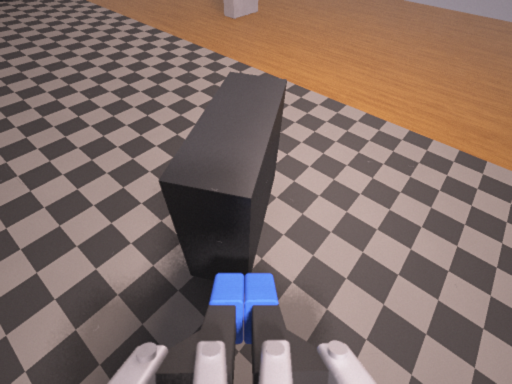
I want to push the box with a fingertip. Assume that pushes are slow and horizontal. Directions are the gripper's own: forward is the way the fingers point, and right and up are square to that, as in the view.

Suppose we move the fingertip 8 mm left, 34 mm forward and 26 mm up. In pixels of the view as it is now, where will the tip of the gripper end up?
[230, 206]

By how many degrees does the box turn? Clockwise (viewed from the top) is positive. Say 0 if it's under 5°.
0

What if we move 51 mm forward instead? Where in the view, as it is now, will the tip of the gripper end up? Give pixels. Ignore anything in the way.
[244, 242]

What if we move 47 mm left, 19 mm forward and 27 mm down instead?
[145, 320]

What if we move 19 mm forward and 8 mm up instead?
[244, 252]

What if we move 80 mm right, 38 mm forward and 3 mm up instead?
[392, 245]

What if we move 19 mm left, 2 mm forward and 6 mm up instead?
[195, 276]

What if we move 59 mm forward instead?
[244, 237]

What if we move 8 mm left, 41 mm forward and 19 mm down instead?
[230, 280]
